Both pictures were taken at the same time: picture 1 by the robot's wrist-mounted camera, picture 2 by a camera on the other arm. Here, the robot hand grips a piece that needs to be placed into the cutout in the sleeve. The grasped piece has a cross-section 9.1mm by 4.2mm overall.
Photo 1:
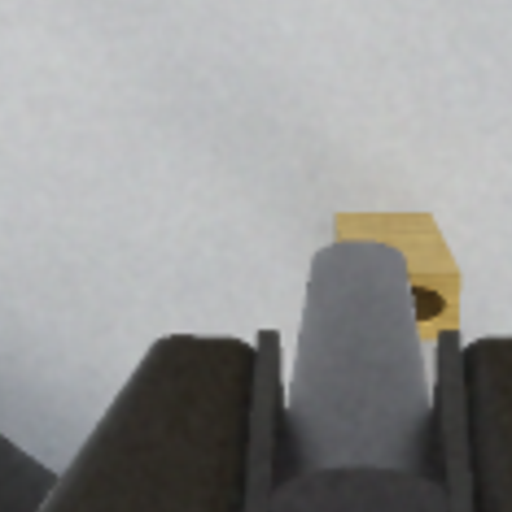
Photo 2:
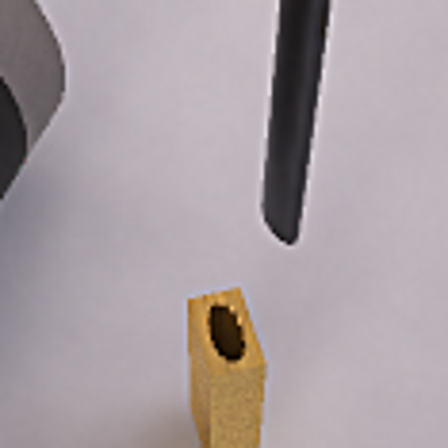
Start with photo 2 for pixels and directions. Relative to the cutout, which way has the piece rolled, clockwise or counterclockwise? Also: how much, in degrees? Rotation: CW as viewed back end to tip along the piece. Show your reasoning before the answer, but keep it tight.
Across its tip, its midline runs from [265, 220] to [295, 213]
Matched to the cutout, that would run from [264, 220] to [295, 214]
So it's rolled about 2° counterclockwise
=> 2 degrees counterclockwise
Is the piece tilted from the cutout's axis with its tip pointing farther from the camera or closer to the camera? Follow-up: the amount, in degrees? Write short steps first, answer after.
Tip at [280, 217]
30 mm back along its center line: [300, 39]
If it were straight, that would be at [295, 50]
The difference has a component of 11.6 px farther from the camera
At about 6.68 px/mm, that's 11.6 / 6.68 = 1.7 mm
Its back end leans asin(1.7 / 30) = 3° that way, so its tip points closer to the camera
=> 3 degrees closer
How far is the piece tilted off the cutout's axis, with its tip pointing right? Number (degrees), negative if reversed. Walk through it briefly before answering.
Tip at [280, 217]
30 mm back along its center line: [300, 39]
If it were straight, that would be at [295, 50]
The difference has a component of 5.2 px right
At about 9.39 px/mm, that's 5.2 / 9.39 = 0.6 mm
Its back end leans asin(0.6 / 30) = 1° that way, so its tip points left
=> -1
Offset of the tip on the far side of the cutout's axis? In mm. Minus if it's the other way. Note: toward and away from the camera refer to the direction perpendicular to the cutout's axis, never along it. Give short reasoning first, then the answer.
Photo 2: tip at [280, 217], cutout at [225, 331]
Photo 1: tip at [358, 261], cutout at [402, 306]
Let g be the gap along the axis, d the offset away from photo 2's camera, and s the offset to the right in photo 2
s ≈ 6.3 mm
In photo 2 it looks 14.7 mm out along the axis: 0.5 g + 0.86 d - 0.04 s = 14.7
In photo 1 it looks -5.4 mm out along the axis: 0.27 g - 0.58 d - 0.76 s = -5.4
Solving: g = 15.6 mm, d = 8.3 mm
=> +8.3
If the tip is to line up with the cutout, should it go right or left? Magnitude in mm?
6.3 mm left
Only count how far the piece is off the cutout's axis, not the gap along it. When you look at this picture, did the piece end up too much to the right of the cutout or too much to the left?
right
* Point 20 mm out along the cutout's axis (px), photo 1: [418, 360]
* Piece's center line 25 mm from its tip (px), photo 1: [358, 322]
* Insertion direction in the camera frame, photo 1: [-0.05, 0.01, 1.00]
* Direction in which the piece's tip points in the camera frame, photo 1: [0.00, 0.05, 1.00]
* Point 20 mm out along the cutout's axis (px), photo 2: [227, 247]
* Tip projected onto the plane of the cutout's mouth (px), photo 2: [274, 282]
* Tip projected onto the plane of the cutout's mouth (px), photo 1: [351, 228]
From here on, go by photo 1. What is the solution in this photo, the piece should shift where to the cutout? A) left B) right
B
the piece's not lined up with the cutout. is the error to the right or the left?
to the left
